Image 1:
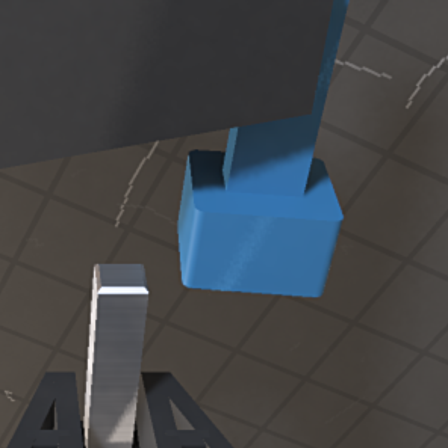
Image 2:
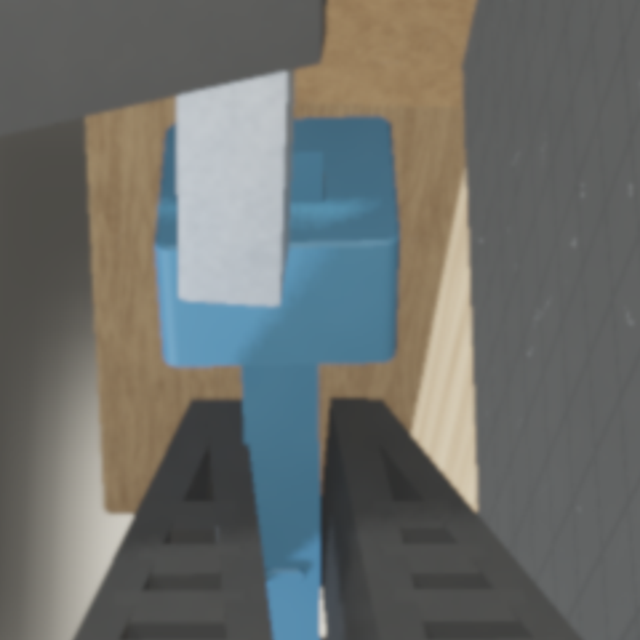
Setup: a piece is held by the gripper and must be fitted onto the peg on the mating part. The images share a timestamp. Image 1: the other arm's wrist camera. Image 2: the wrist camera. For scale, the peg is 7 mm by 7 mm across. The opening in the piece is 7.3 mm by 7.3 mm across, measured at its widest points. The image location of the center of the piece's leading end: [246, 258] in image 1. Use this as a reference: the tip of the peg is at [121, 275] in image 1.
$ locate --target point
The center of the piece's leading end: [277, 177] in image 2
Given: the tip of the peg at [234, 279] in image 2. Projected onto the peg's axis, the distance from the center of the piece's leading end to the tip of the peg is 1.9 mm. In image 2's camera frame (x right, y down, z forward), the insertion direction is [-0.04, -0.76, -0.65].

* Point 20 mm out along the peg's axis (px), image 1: [132, 142]
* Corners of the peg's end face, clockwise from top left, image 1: [98, 263], [140, 263], [144, 287], [101, 287]
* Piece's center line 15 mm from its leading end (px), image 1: [267, 158]
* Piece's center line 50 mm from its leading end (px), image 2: [286, 616]
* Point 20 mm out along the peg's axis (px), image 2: [232, 492]
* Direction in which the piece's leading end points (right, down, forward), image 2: [-0.08, -0.74, -0.66]
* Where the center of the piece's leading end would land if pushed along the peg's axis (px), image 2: [277, 156]
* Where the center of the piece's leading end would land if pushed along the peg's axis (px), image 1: [244, 270]

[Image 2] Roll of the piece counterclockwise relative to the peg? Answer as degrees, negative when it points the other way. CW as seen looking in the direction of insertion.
-5

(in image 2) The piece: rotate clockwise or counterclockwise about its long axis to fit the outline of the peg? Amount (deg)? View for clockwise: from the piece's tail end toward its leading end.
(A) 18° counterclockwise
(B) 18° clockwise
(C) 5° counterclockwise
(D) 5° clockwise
C

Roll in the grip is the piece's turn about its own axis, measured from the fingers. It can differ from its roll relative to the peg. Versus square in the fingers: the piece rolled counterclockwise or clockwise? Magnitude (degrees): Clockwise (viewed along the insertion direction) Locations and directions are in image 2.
Counterclockwise, 4°

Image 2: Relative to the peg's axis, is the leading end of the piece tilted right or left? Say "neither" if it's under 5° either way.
neither

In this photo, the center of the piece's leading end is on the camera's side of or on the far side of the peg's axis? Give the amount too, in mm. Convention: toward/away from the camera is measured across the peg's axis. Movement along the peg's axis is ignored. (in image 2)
Far side, 17.1 mm

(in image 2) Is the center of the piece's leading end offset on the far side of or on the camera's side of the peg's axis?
Far side

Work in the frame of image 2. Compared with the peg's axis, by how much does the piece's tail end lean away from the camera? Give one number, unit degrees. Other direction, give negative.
2

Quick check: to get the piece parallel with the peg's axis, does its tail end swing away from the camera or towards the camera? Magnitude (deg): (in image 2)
Towards, 2°

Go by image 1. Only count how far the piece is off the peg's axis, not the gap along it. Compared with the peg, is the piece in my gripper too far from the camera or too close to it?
It's too far from the camera.
